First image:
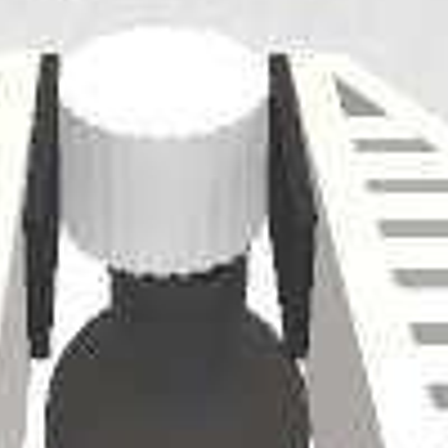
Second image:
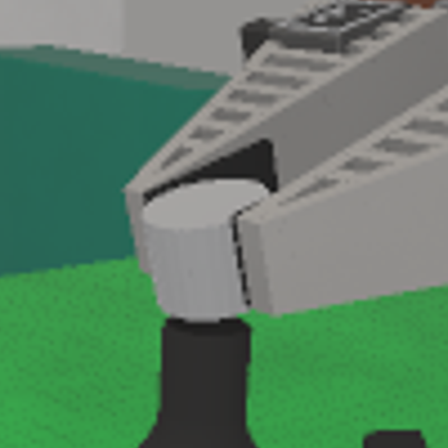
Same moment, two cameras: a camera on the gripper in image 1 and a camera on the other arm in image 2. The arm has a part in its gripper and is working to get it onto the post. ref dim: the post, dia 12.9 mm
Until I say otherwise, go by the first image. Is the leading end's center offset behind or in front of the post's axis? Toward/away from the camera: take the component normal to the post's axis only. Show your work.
The first image: leading end at [163, 211], post at [178, 239]
The second image: leading end at [219, 292], post at [207, 324]
Let g be the gap along the axis, d the offset away from the first image's camera, and s the offset to the right in the first image
s ≈ -1.4 mm
In the first image it looks 2.4 mm out along the axis: 0.61 g + 0.79 d + 0.01 s = 2.4
In the second image it looks 4.7 mm out along the axis: 0.96 g - 0.17 d + 0.21 s = 4.7
Solving: g = 5.1 mm, d = -0.8 mm
So: in front
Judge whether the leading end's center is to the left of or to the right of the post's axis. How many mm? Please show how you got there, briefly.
Leading end at [163, 211], post at [178, 239]
Gap along the axis ≈ 5.0 mm
Pushed straight on, it lands at [163, 246]
Its miss has a component of 15.1 px to the left
Scale that way ≈ 11.1 px/mm
Offset = 15.1 / 11.1 = 1.4 mm
So: left, 1.4 mm
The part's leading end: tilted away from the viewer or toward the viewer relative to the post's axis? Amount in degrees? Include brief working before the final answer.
Leading end at [163, 211]
10 mm back along its center line: [162, 114]
If it were straight, that would be at [163, 135]
The difference has a component of 23.7 px away from the viewer
At about 8.91 px/mm, that's 23.7 / 8.91 = 2.7 mm
Its tail end leans asin(2.7 / 10) = 16° that way, so its leading end points toward the viewer
So: toward, 16 degrees
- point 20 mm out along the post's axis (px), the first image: [179, 87]
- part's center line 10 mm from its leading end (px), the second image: [208, 227]
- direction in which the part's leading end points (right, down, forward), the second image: [0.20, 0.85, 0.48]
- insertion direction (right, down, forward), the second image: [-0.02, 0.94, 0.35]
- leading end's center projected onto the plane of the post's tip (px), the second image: [217, 325]
